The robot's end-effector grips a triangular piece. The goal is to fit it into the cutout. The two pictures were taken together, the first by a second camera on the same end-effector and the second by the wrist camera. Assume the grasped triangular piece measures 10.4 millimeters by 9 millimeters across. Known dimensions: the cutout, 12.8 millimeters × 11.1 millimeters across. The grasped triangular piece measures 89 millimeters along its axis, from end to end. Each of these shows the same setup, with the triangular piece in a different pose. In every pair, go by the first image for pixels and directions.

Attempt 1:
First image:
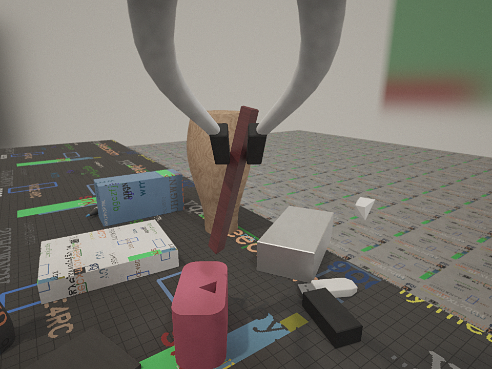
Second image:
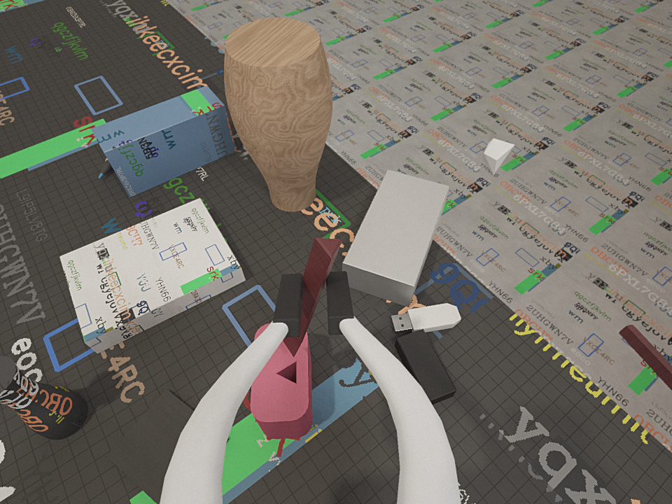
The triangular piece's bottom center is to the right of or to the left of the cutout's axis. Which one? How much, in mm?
right, 4.3 mm
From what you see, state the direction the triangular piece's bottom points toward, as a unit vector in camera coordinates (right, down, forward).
[-0.24, 0.93, 0.27]
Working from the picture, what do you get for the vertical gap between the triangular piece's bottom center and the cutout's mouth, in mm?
22.7 mm

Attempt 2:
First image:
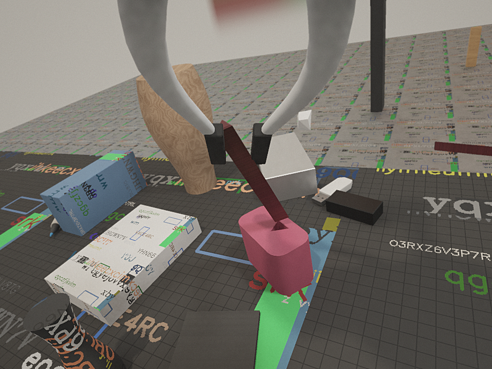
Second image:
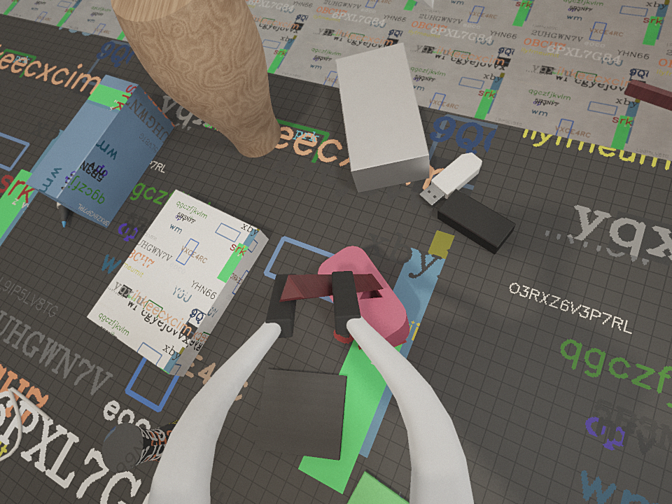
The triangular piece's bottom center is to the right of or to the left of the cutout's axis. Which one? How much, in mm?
right, 3.0 mm
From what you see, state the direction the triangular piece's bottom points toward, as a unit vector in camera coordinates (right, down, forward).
[0.42, 0.59, 0.69]
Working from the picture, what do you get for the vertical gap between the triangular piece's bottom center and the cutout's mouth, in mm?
6.5 mm

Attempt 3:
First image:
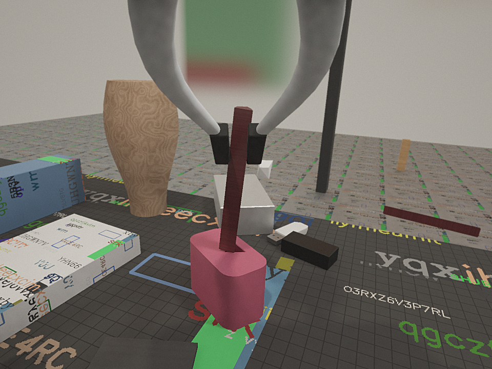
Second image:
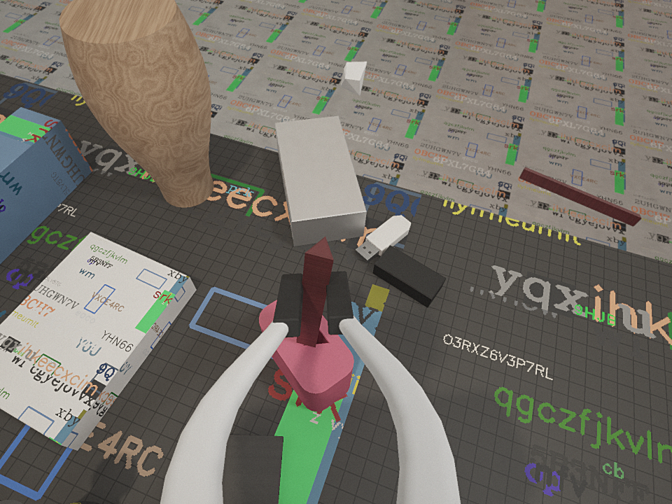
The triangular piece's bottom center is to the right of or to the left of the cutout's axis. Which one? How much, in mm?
left, 4.6 mm
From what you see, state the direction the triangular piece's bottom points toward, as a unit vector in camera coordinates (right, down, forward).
[-0.12, 0.93, 0.35]
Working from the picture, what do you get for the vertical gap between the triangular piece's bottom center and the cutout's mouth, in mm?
0.5 mm

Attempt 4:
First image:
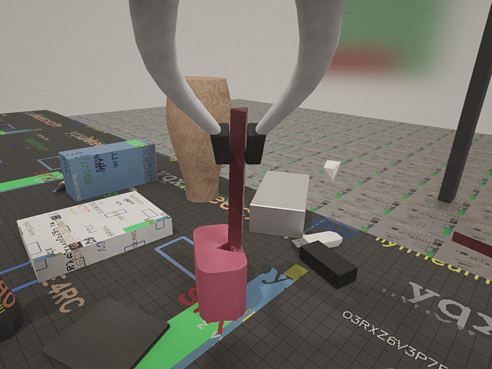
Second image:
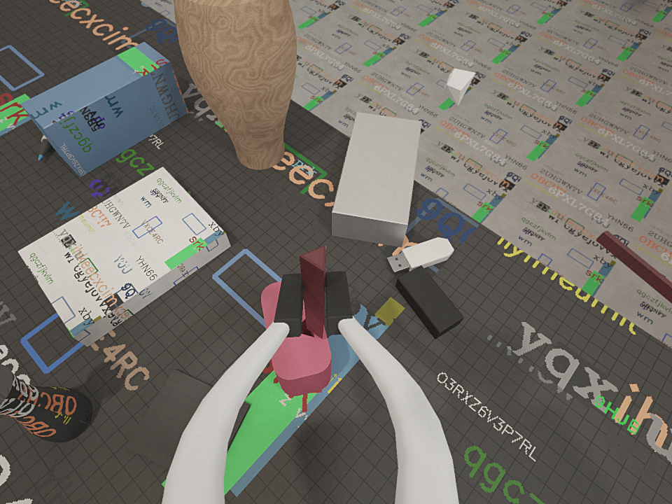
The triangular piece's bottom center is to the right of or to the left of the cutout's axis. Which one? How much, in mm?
right, 6.8 mm
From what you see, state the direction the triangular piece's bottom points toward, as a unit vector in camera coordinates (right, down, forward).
[-0.04, 0.90, 0.44]
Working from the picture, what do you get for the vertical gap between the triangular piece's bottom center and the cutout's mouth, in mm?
3.0 mm
